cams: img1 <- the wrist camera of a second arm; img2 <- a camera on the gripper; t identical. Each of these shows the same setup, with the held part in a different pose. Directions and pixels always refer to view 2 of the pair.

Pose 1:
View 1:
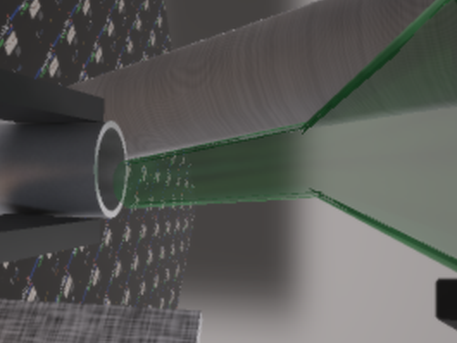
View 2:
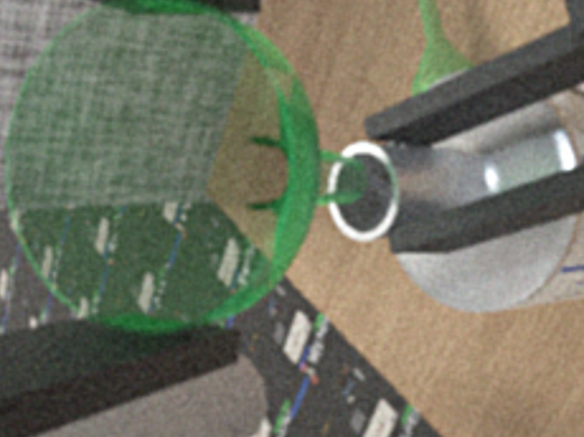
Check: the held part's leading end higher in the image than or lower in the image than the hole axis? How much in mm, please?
higher, 3.1 mm
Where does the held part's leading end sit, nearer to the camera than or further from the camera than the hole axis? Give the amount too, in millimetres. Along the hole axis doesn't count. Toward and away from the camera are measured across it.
further, 1.8 mm
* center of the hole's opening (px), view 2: [362, 192]
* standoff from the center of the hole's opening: 4.2 mm

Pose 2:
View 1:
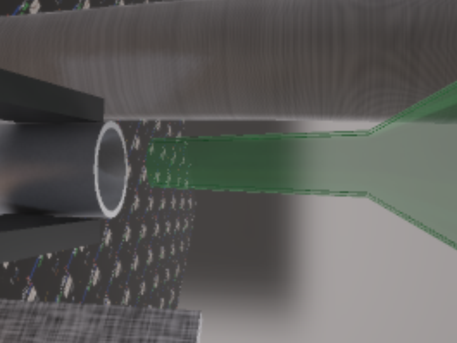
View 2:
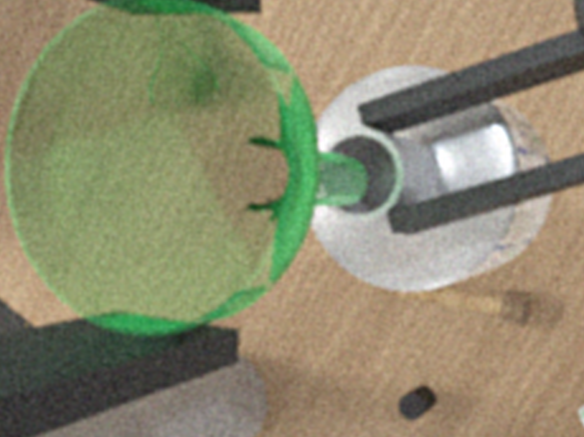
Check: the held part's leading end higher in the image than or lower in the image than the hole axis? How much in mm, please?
lower, 1.7 mm
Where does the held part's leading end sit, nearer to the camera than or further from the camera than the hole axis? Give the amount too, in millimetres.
nearer, 0.2 mm
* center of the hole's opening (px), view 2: [358, 174]
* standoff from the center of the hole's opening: 10.0 mm

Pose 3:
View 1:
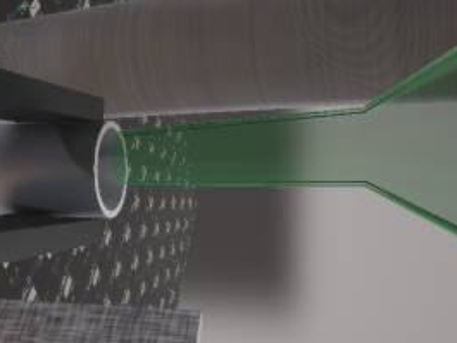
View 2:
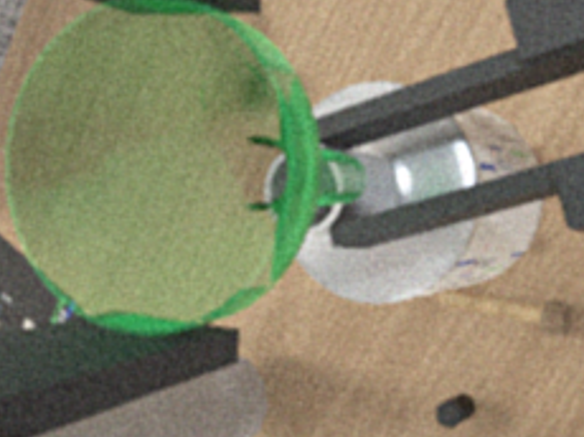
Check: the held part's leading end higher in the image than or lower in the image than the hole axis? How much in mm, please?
higher, 3.3 mm
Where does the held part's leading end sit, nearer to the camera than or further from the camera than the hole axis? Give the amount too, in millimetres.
nearer, 16.1 mm
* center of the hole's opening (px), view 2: [303, 190]
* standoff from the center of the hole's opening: 8.4 mm

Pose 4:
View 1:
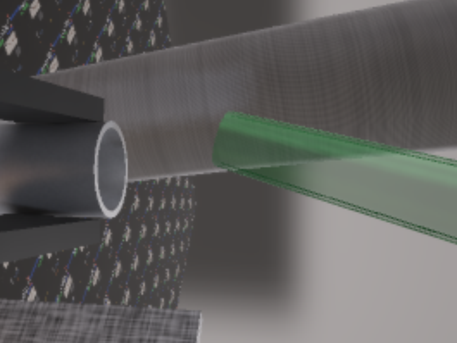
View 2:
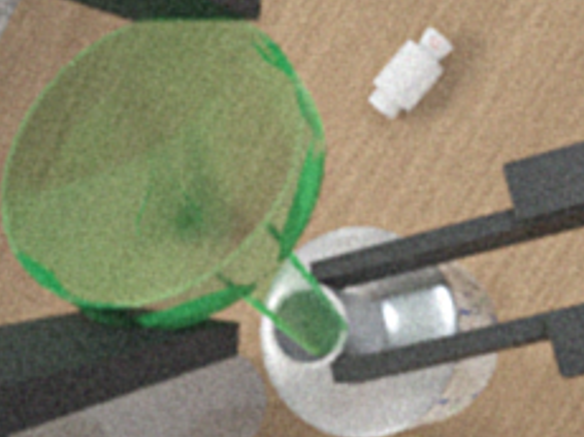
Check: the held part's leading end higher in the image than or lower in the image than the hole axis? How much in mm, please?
lower, 1.1 mm
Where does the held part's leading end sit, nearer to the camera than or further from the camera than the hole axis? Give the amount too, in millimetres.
nearer, 16.3 mm
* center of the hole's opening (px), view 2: [306, 326]
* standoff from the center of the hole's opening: 29.3 mm

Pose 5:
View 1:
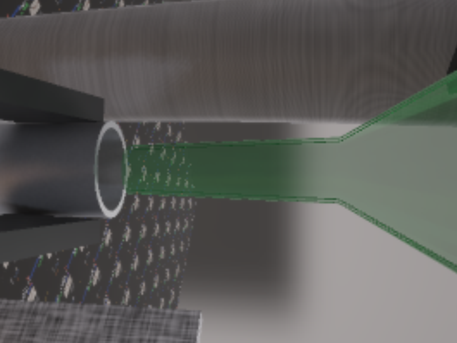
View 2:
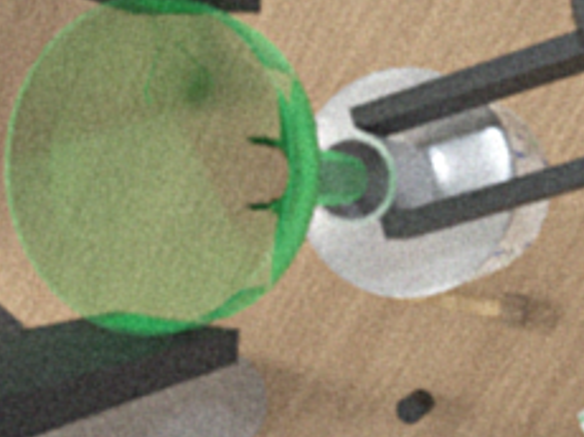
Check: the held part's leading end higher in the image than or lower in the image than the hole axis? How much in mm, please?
0.0 mm
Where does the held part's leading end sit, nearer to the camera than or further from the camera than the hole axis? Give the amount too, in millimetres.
0.0 mm
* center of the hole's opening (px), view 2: [350, 179]
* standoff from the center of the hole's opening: 4.3 mm

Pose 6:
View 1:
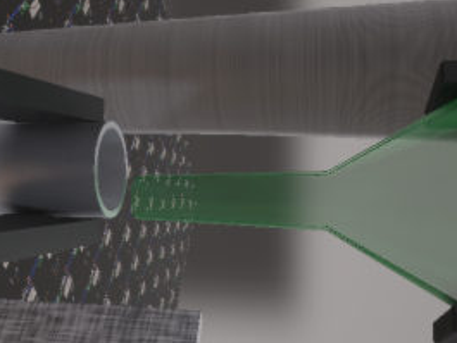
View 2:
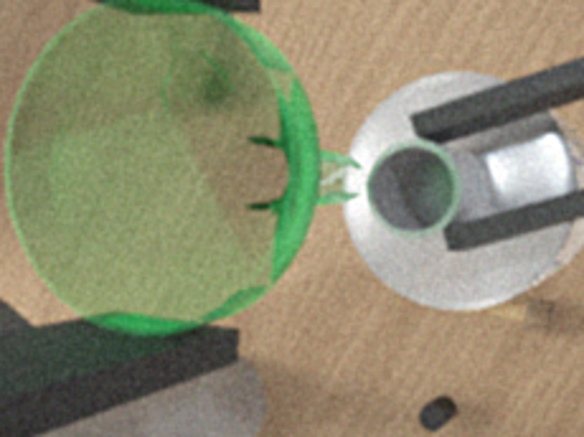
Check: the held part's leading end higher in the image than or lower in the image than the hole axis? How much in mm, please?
higher, 1.4 mm
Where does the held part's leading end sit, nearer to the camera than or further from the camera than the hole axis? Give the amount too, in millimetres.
further, 16.3 mm
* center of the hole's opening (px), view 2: [412, 189]
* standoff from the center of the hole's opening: 1.8 mm
